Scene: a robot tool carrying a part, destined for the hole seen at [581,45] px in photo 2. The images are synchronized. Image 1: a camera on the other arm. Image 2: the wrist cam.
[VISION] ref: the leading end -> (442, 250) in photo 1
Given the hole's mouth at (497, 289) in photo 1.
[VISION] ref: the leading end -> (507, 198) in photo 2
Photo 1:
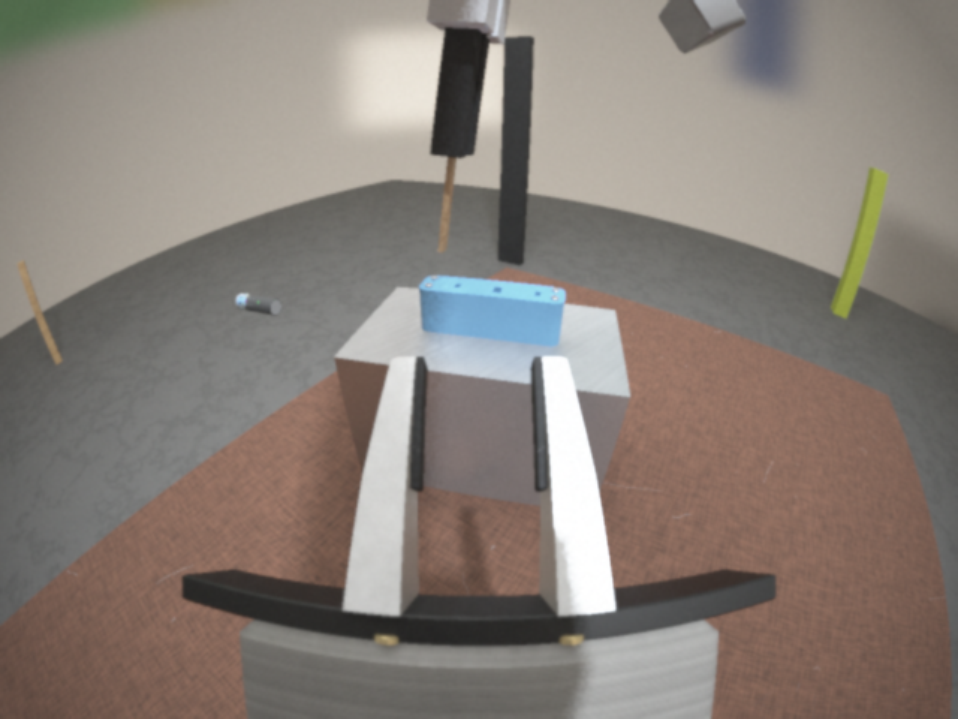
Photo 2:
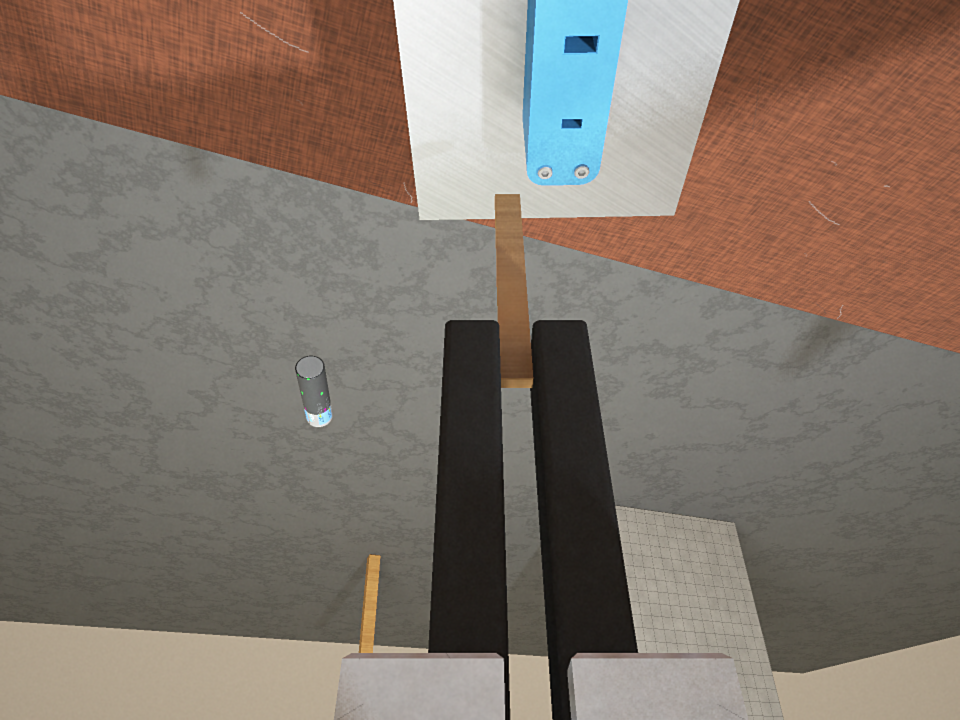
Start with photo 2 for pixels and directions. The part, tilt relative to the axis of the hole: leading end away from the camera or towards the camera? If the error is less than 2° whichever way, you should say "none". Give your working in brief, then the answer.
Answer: Leading end at (507, 198)
50 mm back along its center line: (513, 321)
If it were straight, that would be at (514, 337)
The difference has a component of 14.6 px towards the camera
At about 2.62 px/mm, that's 14.6 / 2.62 = 5.6 mm
Its tail end leans asin(5.6 / 50) = 6° that way, so its leading end points away from the camera
=> Away

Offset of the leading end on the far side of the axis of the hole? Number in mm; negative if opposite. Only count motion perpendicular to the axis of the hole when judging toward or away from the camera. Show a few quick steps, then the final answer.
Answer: Photo 2: leading end at (507, 198), hole at (581, 45)
Photo 1: leading end at (442, 250), hole at (497, 289)
Let g be the gap along the axis, d the offset away from photo 2's camera, and s the offset to the right in photo 2
s ≈ -23.9 mm
In photo 2 it looks 32.9 mm out along the axis: 0.49 g + 0.86 d + 0.12 s = 32.9
In photo 1 it looks 22.1 mm out along the axis: 0.92 g - 0.4 s = 22.1
Solving: g = 13.6 mm, d = 33.8 mm
=> +33.8

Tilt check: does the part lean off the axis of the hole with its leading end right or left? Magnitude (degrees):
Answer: 0°

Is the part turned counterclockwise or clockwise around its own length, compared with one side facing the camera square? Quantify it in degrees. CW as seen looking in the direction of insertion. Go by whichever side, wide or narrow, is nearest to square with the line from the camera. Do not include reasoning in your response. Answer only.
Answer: Clockwise, 4°
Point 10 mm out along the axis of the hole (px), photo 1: (498, 272)
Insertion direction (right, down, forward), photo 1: [-0.02, 0.83, 0.56]
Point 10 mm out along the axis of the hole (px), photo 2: (585, 67)
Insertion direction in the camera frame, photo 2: [-0.01, -0.81, 0.58]
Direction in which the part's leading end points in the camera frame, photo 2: [0.00, -0.74, 0.67]
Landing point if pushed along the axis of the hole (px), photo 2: (505, 167)
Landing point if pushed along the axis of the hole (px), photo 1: (442, 272)

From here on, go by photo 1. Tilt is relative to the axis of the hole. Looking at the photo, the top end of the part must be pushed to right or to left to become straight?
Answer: left

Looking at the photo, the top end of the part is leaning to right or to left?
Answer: right
